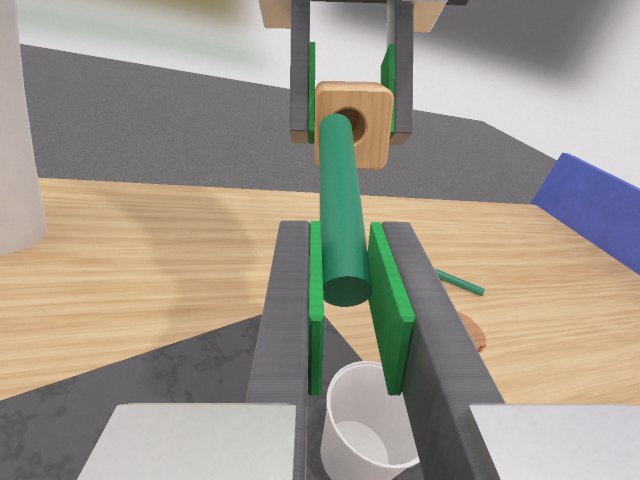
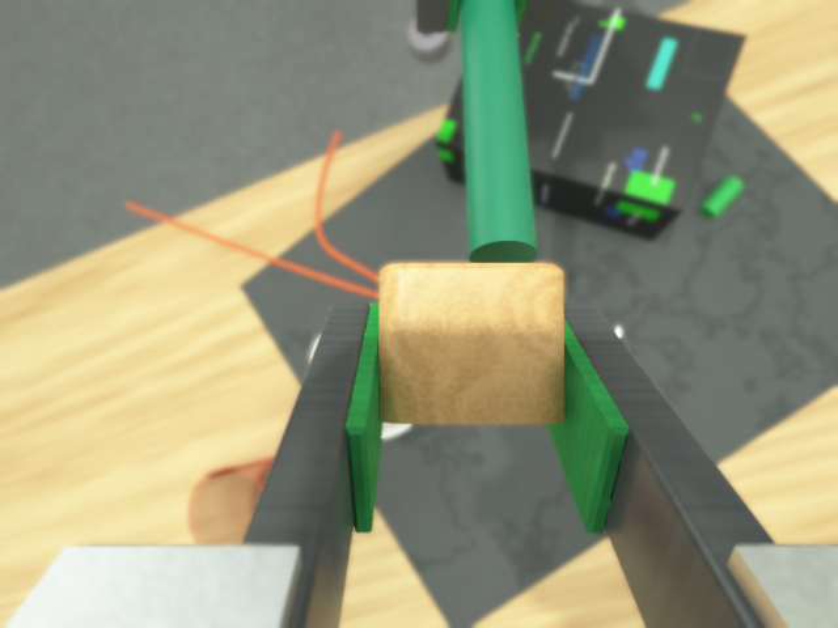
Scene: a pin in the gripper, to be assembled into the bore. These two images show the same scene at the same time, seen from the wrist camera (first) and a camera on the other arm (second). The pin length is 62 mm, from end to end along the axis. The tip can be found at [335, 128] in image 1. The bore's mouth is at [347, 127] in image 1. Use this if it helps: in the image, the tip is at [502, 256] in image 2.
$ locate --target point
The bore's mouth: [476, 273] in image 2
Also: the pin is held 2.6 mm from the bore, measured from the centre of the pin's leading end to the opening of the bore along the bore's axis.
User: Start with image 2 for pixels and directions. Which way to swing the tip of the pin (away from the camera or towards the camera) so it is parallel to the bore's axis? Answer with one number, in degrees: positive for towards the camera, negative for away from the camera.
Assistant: -18
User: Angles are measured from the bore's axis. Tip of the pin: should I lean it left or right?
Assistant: Left.
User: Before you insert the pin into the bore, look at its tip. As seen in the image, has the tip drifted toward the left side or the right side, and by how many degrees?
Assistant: The right side, 2 degrees
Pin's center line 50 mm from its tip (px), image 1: [343, 248]
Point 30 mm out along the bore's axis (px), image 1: [357, 153]
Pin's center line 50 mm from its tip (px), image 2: [487, 15]
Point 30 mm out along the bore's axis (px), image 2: [475, 78]
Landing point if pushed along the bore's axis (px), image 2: [502, 273]
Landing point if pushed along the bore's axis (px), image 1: [334, 127]
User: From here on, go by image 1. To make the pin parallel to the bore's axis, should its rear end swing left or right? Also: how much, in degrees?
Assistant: Right, 1°
